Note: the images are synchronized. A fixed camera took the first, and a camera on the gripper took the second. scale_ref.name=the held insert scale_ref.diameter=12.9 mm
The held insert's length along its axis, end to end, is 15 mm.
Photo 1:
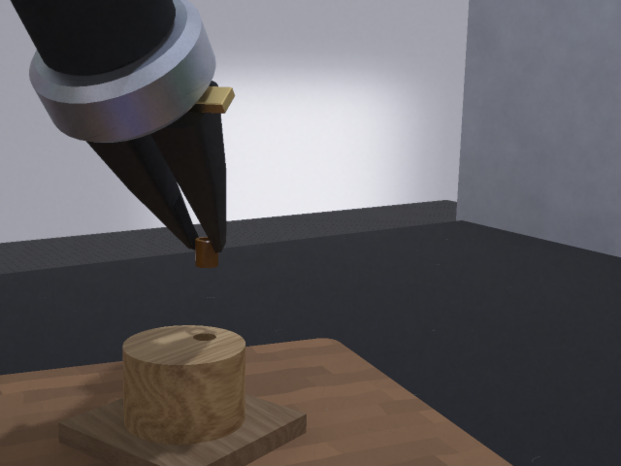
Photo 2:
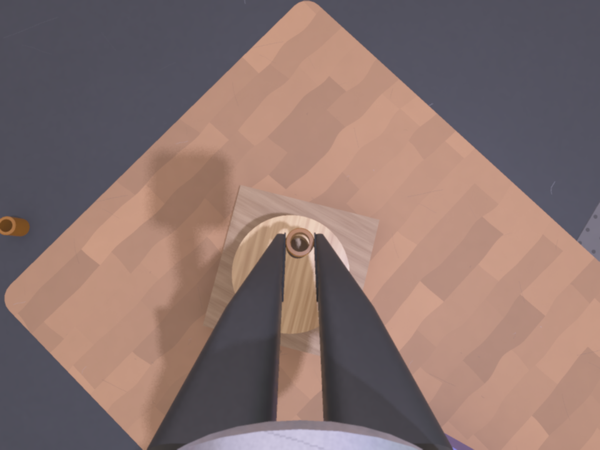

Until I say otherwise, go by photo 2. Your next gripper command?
Shift the held insert 1.3 mm left. Then push it straight in.
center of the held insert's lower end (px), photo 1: (206, 265)
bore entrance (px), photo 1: (204, 337)
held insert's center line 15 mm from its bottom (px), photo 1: (206, 239)
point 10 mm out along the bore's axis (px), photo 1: (204, 320)
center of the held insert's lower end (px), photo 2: (299, 243)
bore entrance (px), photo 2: (297, 247)
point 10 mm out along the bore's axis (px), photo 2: (297, 246)
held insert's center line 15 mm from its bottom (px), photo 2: (299, 242)
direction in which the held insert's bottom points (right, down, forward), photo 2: [0.00, 0.09, 1.00]
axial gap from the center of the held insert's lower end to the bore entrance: 42.5 mm
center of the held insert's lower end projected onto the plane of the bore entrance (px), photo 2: (299, 246)
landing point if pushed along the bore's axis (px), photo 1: (206, 337)
